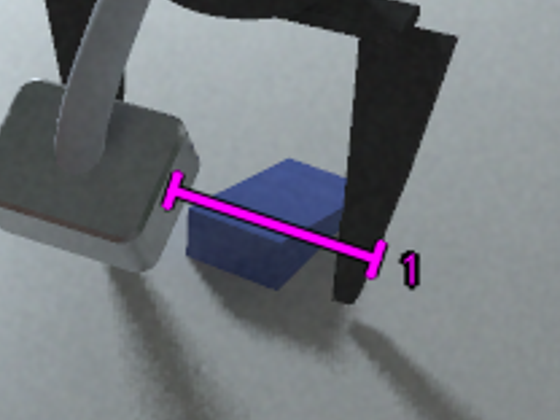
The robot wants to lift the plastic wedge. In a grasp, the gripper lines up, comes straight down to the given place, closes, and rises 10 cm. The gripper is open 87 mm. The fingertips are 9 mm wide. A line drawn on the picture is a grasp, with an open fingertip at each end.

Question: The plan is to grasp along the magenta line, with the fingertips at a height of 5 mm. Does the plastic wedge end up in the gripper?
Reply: Yes
